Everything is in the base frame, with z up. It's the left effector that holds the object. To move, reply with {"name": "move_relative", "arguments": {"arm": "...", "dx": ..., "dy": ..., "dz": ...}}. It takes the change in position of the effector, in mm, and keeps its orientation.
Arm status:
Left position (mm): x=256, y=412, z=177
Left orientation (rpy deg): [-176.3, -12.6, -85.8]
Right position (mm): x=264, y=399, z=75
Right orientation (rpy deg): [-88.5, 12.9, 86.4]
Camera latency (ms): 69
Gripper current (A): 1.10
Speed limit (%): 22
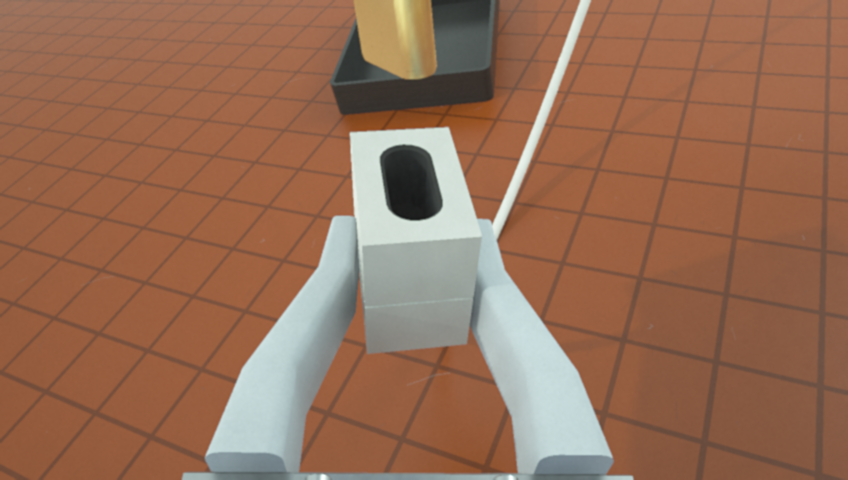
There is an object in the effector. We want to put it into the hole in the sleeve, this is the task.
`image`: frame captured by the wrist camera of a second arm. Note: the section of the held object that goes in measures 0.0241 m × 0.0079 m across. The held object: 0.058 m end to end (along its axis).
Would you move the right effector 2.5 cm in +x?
{"name": "move_relative", "arguments": {"arm": "right", "dx": 25, "dy": 0, "dz": 0}}
